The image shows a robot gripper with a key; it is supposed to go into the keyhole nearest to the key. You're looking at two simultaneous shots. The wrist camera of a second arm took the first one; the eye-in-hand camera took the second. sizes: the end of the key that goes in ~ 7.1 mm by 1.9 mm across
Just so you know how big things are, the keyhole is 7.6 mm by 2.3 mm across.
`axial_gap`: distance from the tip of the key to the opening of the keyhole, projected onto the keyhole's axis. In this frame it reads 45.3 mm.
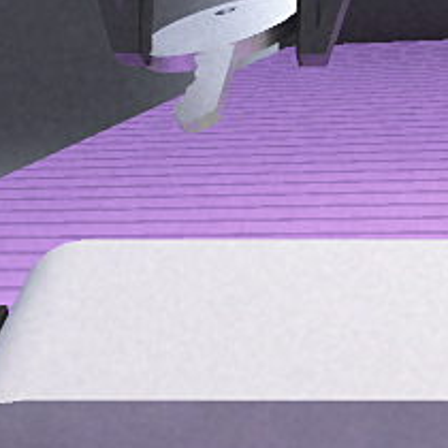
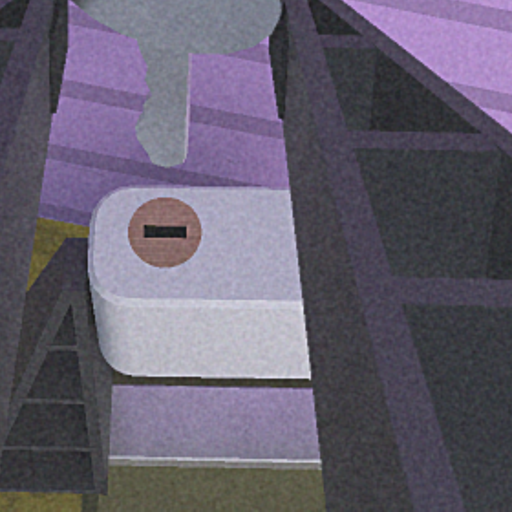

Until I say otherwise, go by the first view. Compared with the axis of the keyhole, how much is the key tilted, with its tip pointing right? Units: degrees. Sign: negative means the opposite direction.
-1

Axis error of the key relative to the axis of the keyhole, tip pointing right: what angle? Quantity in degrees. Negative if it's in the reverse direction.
-1

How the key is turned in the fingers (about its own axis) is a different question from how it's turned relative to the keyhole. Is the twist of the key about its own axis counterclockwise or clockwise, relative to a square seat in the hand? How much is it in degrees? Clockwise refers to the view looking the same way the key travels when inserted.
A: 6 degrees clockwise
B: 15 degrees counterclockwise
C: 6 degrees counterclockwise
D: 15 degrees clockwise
D

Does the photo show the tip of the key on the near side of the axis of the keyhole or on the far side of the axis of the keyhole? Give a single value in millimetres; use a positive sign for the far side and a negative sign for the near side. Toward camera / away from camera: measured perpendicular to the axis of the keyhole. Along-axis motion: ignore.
-10

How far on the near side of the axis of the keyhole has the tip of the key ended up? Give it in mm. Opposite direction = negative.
+10

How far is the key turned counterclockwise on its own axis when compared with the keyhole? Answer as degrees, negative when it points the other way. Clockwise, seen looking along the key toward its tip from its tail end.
-15

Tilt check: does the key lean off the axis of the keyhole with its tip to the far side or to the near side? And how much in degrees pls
2 degrees to the far side
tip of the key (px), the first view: [191, 127]
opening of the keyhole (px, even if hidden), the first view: [150, 345]
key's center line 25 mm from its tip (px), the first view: [210, 71]
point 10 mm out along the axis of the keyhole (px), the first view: [161, 305]
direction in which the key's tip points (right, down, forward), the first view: [-0.02, 0.35, -0.94]
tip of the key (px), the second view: [161, 159]
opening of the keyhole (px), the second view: [164, 231]
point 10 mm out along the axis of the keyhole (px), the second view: [163, 206]
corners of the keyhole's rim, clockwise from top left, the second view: [143, 225], [186, 225], [186, 238], [143, 237]
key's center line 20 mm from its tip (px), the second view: [162, 90]
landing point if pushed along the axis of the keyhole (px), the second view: [166, 287]
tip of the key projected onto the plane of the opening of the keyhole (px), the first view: [151, 262]

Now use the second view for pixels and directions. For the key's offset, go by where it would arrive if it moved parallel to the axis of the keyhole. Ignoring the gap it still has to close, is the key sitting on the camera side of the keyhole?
Yes

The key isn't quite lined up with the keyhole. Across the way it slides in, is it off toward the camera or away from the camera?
toward
